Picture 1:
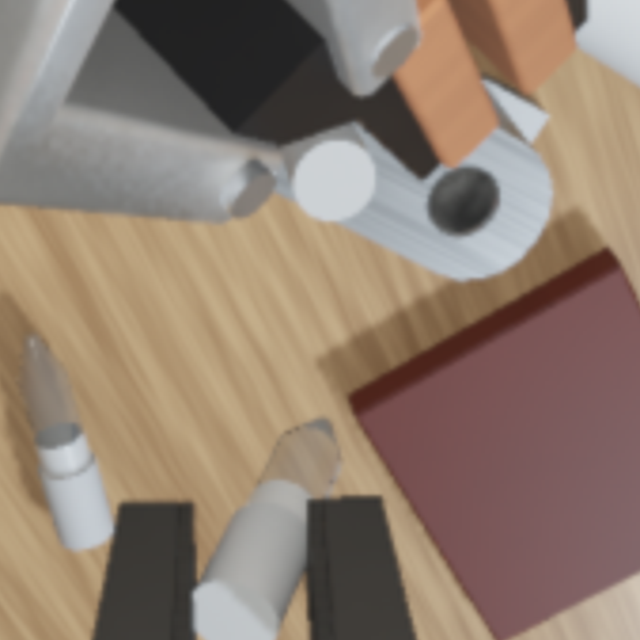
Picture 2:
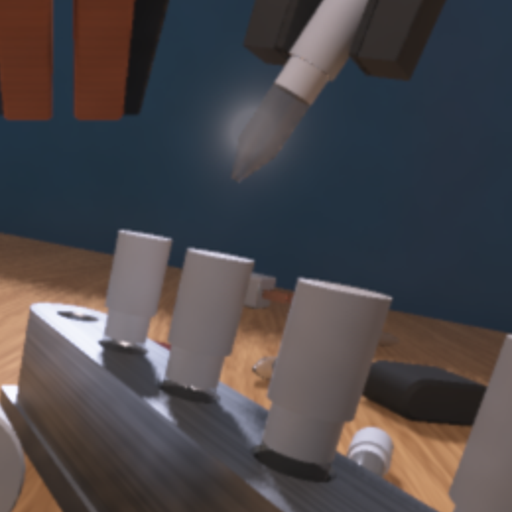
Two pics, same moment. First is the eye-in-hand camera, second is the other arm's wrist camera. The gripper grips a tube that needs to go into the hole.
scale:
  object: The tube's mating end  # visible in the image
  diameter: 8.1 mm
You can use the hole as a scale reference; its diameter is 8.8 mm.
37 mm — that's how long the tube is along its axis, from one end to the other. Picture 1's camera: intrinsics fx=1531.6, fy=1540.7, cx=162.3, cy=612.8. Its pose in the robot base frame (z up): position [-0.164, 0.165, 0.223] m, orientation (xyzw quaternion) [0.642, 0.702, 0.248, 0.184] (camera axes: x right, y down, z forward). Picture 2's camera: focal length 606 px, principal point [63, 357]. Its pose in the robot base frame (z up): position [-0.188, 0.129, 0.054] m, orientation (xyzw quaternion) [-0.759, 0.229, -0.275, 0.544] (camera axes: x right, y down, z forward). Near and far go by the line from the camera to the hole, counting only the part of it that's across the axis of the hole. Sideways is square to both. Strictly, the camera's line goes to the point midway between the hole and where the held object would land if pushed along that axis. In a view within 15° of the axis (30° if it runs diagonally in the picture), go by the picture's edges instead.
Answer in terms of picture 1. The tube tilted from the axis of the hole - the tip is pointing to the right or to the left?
Right
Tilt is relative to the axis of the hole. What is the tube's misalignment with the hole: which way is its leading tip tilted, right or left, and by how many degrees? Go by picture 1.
Right, 22 degrees
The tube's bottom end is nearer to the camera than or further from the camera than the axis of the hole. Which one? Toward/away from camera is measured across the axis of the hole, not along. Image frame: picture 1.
Further
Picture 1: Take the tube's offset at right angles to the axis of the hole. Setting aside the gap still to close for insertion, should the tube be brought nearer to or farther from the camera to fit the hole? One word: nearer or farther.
nearer
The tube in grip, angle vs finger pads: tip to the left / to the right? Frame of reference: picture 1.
Right
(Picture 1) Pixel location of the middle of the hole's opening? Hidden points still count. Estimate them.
[463, 201]
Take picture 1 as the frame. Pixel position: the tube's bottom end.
[323, 423]
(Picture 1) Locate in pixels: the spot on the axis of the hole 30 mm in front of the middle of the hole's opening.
[519, 296]
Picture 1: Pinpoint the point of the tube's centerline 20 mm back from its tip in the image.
[278, 520]
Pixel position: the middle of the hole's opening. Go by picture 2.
[77, 316]
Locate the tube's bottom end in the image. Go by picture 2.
[234, 179]
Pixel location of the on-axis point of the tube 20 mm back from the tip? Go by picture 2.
[298, 85]
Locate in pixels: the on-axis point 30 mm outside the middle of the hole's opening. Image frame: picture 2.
[102, 179]
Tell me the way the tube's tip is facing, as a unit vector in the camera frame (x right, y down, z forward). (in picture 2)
[-0.48, 0.77, 0.41]
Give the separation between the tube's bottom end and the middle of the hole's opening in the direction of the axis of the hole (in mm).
34.3
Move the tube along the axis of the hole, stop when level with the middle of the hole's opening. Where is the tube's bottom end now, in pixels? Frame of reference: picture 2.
[196, 341]
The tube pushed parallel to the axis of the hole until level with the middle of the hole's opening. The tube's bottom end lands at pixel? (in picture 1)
[287, 302]
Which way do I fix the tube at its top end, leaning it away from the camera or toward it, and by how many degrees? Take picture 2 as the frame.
Away from the camera, 9°
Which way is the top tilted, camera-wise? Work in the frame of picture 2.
Toward the camera.
